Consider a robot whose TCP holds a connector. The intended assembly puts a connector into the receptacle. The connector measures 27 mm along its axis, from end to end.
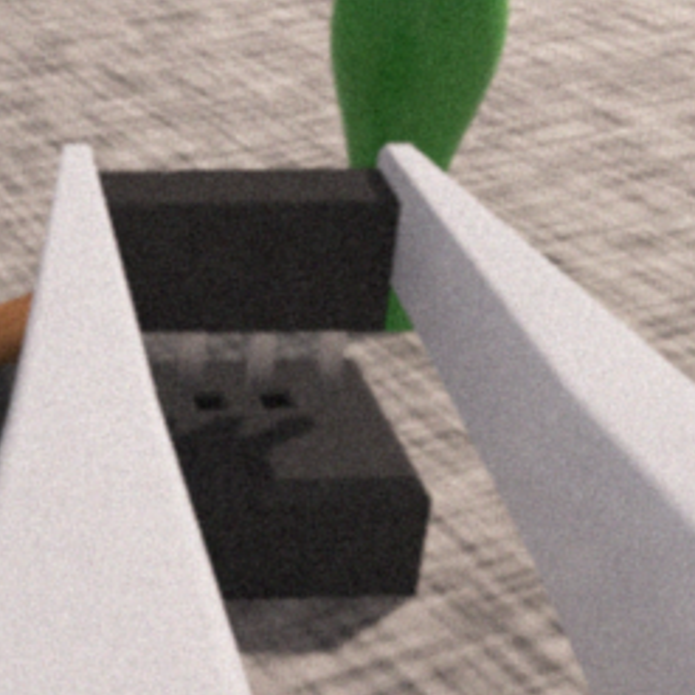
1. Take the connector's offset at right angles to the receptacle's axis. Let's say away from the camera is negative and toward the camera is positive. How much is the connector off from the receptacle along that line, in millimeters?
+1.0 mm
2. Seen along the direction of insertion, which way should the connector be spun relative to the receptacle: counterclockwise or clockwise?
It should be spun counterclockwise.
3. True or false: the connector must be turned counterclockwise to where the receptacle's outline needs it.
True
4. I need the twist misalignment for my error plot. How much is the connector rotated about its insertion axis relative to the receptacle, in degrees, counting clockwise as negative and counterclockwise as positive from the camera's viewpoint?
-3°
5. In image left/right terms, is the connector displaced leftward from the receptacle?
No
